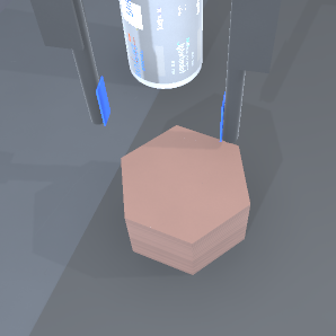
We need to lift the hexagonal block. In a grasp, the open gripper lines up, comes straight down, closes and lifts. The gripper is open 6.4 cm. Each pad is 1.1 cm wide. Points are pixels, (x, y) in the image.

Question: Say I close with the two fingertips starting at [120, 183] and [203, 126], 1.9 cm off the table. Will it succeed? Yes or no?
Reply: No
